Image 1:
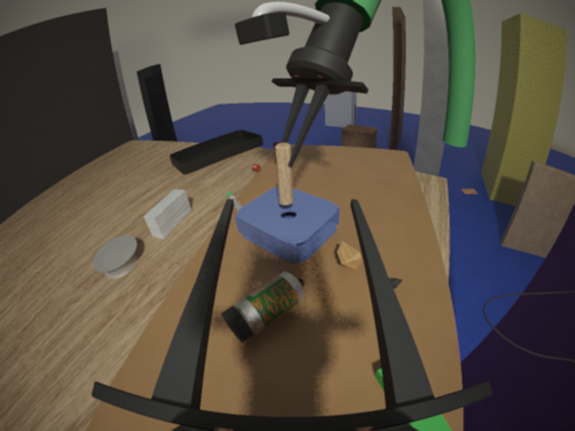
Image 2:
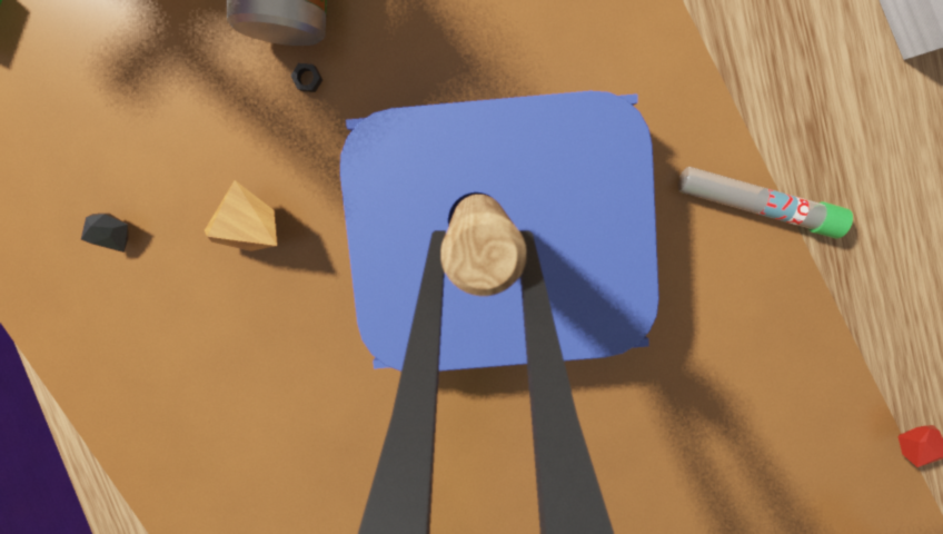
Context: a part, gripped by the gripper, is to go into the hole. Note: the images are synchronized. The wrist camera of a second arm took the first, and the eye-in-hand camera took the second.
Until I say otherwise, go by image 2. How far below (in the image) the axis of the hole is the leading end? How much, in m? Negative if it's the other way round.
-0.001

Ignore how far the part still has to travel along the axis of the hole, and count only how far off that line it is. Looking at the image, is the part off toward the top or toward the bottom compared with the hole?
It's off toward the top of the image.

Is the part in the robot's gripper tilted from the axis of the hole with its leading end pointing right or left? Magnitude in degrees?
0°

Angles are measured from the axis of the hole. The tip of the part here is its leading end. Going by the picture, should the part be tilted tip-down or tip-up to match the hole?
tip-down

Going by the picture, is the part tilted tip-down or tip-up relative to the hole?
tip-up

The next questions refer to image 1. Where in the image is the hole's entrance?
(288,214)

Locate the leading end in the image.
(286,202)

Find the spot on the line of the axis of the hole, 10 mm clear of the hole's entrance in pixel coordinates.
(287,207)

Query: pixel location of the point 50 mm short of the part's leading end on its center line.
(284,162)

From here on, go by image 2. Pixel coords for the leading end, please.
(479,220)

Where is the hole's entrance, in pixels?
(476,220)

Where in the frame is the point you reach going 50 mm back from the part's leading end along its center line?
(482,242)

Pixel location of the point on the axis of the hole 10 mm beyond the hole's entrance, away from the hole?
(476,222)

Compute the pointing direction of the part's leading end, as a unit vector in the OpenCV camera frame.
[0.00, -0.18, 0.98]

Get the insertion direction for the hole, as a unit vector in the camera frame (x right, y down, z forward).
[0.01, -0.13, 0.99]

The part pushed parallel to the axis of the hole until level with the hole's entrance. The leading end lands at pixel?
(479,218)

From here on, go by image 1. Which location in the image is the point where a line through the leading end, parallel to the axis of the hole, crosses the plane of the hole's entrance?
(287,214)

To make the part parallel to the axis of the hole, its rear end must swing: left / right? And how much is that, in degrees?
left, 2°

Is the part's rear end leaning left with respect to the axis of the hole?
no
